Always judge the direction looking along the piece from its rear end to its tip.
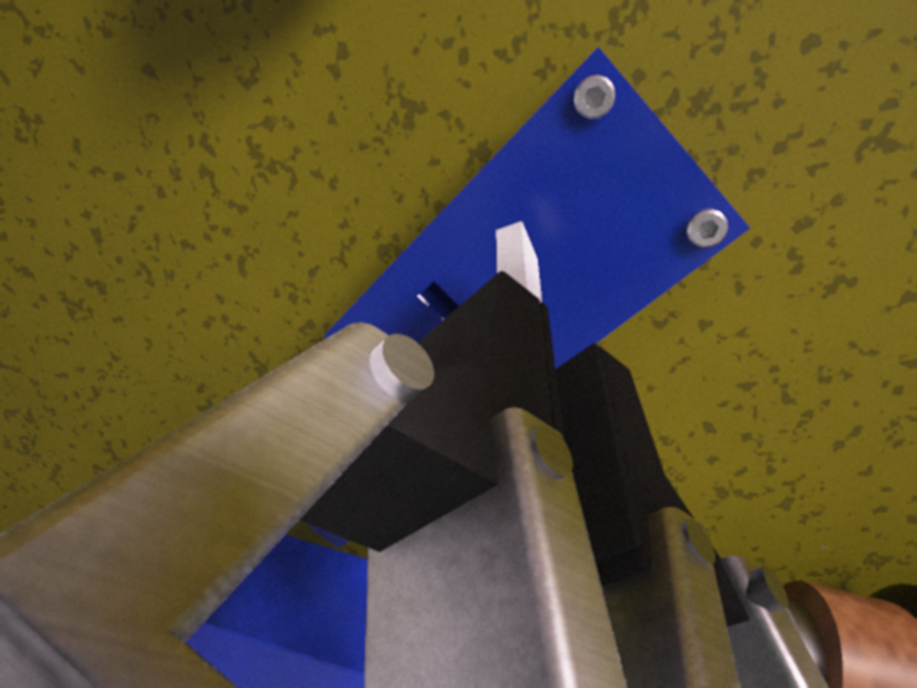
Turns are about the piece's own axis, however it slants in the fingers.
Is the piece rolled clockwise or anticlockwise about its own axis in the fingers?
clockwise
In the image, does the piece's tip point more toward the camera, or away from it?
away
